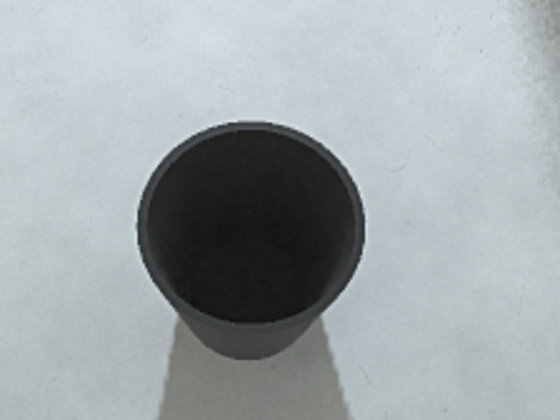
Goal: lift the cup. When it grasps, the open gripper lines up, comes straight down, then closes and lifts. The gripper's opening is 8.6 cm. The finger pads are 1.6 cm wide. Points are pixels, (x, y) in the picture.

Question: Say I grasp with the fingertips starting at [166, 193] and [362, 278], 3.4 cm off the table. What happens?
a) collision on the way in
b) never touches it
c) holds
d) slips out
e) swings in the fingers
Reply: c
